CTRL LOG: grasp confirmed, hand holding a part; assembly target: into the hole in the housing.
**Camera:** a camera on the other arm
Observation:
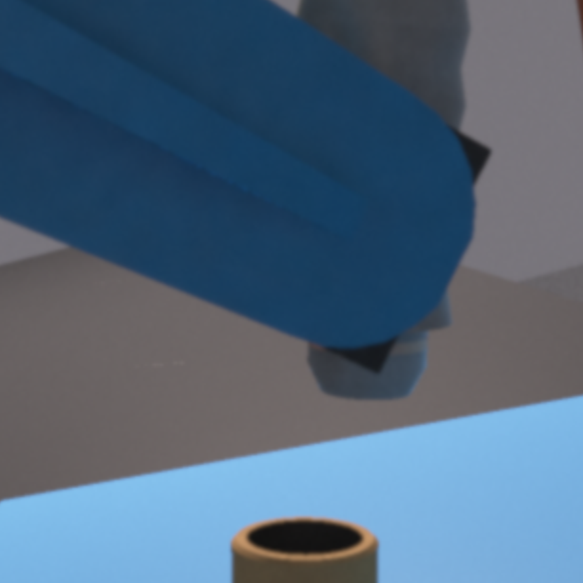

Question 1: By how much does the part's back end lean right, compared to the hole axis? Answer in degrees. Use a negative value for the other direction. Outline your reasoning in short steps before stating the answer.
Leading end at x=365, y=390
20 mm back along its center line: x=377, y=131
If it were straight, that would be at x=370, y=131
The difference has a component of 7.1 px right
At about 13.2 px/mm, that's 7.1 / 13.2 = 0.5 mm
Its back end leans asin(0.5 / 20) = 1° that way, so its leading end points left
Answer: +1
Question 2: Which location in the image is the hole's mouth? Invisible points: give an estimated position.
x=304, y=536
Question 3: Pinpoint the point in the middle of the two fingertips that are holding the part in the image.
x=405, y=253
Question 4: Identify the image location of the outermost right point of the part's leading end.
x=410, y=392
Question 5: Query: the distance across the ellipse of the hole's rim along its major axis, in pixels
117
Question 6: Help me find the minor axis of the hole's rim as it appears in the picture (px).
36
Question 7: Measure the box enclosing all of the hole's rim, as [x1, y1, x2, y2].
[246, 519, 363, 555]
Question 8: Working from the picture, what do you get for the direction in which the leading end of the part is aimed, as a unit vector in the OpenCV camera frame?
[-0.03, 0.96, 0.29]
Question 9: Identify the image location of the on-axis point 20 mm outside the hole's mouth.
x=306, y=293
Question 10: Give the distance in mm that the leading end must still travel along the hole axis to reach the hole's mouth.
12.2 mm
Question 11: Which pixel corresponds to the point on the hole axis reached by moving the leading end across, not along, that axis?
x=305, y=391
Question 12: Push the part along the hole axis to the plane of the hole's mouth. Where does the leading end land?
x=362, y=535
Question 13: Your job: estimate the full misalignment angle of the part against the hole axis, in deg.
2
